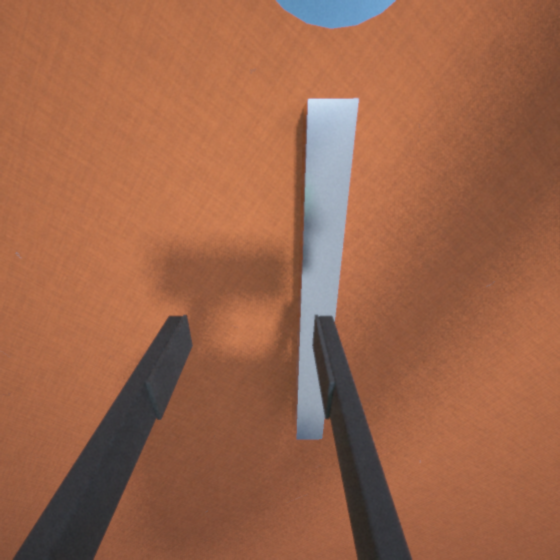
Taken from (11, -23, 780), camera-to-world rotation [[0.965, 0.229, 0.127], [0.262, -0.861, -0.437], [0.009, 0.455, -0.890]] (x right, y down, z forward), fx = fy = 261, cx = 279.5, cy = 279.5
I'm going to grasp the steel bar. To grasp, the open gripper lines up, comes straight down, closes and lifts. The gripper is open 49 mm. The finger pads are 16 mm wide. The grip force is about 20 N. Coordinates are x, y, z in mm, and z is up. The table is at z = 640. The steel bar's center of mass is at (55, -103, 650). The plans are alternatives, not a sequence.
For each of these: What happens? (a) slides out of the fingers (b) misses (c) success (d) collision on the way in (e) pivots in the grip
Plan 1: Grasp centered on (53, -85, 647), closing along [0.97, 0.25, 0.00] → c
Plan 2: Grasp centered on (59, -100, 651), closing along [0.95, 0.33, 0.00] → c
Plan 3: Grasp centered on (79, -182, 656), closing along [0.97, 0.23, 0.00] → e
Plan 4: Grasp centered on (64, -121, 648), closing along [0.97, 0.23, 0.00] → c
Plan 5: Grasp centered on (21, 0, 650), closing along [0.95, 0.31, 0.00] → e
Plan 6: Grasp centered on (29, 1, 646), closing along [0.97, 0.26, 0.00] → e
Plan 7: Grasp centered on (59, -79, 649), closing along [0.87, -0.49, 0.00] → d
